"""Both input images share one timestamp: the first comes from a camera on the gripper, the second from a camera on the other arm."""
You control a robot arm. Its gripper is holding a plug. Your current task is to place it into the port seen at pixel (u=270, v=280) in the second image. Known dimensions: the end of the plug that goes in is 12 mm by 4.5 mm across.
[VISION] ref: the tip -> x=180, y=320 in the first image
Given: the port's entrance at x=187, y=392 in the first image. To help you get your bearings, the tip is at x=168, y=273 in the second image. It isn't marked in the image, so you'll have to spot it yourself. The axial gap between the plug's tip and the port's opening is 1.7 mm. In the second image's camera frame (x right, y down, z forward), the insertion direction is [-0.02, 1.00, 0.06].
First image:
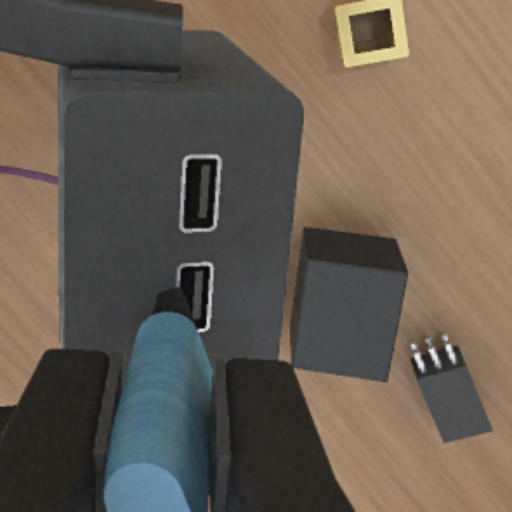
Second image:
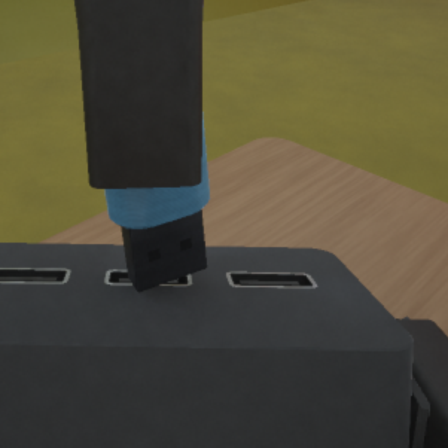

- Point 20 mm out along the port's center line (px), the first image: x=213, y=483
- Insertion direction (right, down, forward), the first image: [-0.17, -0.29, 0.94]
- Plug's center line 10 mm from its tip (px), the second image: x=161, y=218
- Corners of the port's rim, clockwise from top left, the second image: x=229, y=273, x=305, y=274, x=314, y=286, x=233, y=285
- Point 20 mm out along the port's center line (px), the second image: x=274, y=158
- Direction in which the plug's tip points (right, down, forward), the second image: [0.11, 0.94, 0.32]
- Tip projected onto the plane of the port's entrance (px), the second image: x=167, y=284
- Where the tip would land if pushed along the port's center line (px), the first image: x=178, y=314
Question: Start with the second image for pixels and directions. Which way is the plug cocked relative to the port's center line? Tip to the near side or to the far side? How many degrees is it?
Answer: Far side, 16 degrees
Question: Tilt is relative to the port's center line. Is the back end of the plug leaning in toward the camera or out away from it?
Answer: toward
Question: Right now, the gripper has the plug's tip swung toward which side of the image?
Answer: Right
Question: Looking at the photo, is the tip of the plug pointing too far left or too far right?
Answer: It's pointing too far right.
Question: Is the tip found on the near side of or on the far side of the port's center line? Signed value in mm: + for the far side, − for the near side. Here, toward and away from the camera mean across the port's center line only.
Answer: -4.7
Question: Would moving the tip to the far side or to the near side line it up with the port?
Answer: Far side
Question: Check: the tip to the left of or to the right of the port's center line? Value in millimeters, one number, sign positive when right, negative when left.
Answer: -16.3
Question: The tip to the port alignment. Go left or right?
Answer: Right
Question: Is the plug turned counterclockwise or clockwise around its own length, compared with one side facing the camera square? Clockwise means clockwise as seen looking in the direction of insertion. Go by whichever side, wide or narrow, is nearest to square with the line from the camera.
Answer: Counterclockwise
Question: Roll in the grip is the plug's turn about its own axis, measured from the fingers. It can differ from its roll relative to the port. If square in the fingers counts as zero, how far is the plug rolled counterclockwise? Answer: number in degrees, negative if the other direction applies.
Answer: +22
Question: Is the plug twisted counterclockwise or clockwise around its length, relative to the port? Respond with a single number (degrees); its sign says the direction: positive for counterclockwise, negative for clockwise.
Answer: +21
